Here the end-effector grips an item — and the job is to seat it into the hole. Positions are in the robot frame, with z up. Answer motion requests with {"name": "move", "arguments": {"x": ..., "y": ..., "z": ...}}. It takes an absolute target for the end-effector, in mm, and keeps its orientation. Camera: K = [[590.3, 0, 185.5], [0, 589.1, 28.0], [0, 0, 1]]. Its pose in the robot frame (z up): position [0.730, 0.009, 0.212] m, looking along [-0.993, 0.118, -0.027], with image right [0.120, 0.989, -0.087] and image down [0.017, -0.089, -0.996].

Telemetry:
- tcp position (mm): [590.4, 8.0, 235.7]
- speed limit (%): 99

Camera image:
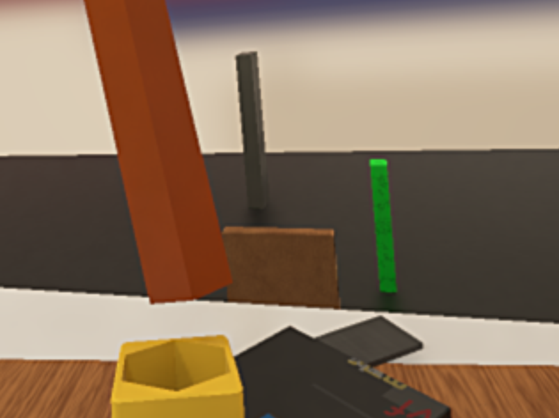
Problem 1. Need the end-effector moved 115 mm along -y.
{"name": "move", "arguments": {"x": 590.4, "y": -107.0, "z": 235.7}}

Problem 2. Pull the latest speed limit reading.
99%

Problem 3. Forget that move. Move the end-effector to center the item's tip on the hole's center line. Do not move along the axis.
{"name": "move", "arguments": {"x": 602.5, "y": 3.2, "z": 237.9}}
